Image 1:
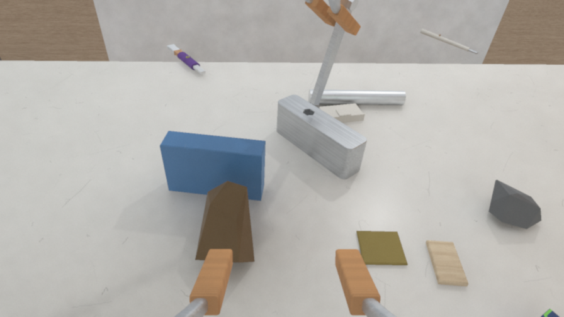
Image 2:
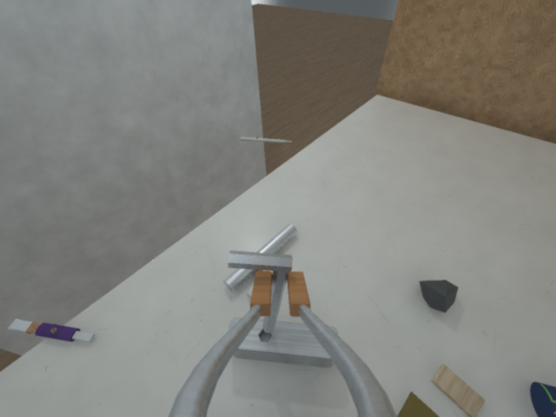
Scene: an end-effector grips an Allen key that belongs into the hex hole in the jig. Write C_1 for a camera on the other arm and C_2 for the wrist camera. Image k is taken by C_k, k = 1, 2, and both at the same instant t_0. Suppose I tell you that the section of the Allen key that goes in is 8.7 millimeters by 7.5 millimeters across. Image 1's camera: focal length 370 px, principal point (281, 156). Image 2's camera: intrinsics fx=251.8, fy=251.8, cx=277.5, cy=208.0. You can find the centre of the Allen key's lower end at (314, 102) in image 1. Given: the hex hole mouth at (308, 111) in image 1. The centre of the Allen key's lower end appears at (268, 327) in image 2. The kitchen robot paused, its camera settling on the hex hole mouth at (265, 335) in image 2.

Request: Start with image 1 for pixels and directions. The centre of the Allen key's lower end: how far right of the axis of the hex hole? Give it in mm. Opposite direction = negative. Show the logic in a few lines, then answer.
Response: Tip at (314, 102), hex hole at (308, 111)
Gap along the axis ≈ 9.2 mm
Pushed straight in, it lands at (313, 112)
Its miss has a component of 4.6 px right
Scale that way ≈ 1.27 px/mm
Offset = 4.6 / 1.27 = 3.6 mm
Answer: 3.6
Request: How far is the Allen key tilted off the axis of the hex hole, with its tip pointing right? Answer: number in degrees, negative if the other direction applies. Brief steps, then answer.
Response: Tip at (314, 102)
50 mm back along its center line: (335, 42)
If it were straight, that would be at (322, 39)
The difference has a component of 13.0 px right
At about 1.46 px/mm, that's 13.0 / 1.46 = 8.9 mm
Its top leans asin(8.9 / 50) = 10° that way, so its tip points left
Answer: -10
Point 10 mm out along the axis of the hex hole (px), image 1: (309, 101)
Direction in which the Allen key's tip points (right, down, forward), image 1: [-0.22, 0.72, 0.65]
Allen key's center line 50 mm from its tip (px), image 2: (276, 291)
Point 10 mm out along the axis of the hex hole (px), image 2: (264, 330)
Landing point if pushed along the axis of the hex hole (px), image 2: (269, 331)
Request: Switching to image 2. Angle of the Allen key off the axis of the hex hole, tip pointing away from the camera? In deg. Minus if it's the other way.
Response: -3
